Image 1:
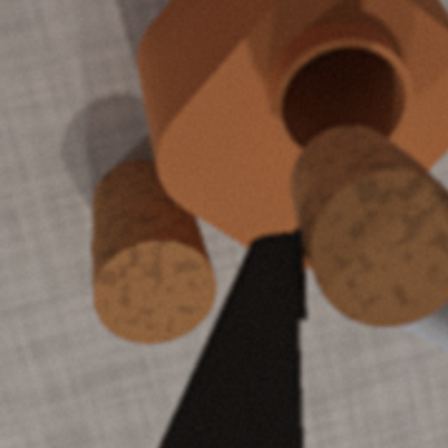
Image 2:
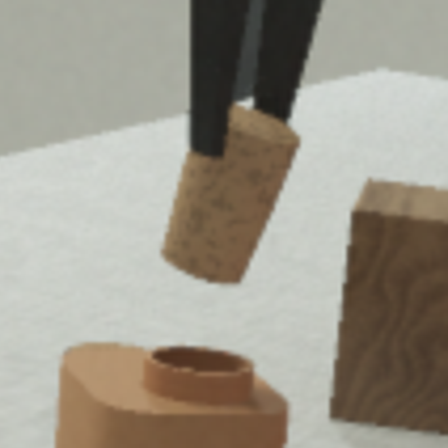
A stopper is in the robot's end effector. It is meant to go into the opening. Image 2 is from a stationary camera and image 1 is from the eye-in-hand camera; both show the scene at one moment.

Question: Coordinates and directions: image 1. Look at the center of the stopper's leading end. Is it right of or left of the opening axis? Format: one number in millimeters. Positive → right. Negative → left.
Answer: -4.2
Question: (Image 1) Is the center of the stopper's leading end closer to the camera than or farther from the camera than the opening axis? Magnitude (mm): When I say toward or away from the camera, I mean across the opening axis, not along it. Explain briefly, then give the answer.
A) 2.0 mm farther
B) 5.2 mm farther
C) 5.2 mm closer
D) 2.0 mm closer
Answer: Image 1: leading end at (348, 183), opening at (344, 104)
Image 2: leading end at (201, 266), opening at (200, 359)
Let g be the gap along the axis, d the offset away from image 1's camera, and s the offset to the right in image 1
s ≈ -4.2 mm
In image 1 it looks 11.0 mm out along the axis: 0.5 g + 0.87 d + 0.01 s = 11.0
In image 2 it looks 19.1 mm out along the axis: 0.97 g + 0.04 d - 0.24 s = 19.1
Solving: g = 18.6 mm, d = 2.0 mm
Answer: A
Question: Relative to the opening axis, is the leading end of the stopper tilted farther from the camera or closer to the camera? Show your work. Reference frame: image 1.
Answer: Leading end at (348, 183)
30 mm back along its center line: (388, 244)
If it were straight, that would be at (395, 295)
The difference has a component of 45.2 px closer to the camera
At about 6.16 px/mm, that's 45.2 / 6.16 = 7.3 mm
Its tail end leans asin(7.3 / 30) = 14° that way, so its leading end points farther from the camera
Answer: farther
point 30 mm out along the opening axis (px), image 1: (387, 199)
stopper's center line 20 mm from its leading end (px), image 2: (232, 177)
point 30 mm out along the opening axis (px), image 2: (213, 216)
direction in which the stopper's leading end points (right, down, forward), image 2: [-0.35, 0.84, 0.41]
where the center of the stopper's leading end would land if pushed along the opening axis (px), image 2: (194, 353)
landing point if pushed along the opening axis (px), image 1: (324, 125)
